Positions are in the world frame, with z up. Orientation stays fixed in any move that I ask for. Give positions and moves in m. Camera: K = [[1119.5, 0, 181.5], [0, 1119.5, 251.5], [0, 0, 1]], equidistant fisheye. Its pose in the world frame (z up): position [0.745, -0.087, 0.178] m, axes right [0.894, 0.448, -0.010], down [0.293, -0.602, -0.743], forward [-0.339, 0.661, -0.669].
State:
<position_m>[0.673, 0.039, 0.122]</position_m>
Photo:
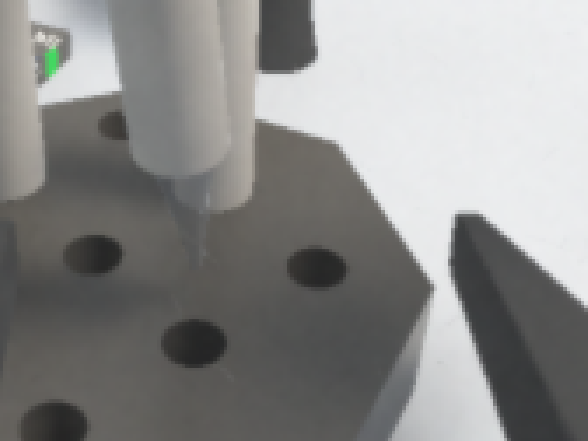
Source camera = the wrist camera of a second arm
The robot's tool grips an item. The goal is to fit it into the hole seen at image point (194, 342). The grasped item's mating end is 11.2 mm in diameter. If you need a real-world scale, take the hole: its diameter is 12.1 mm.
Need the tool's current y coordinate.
0.039 m
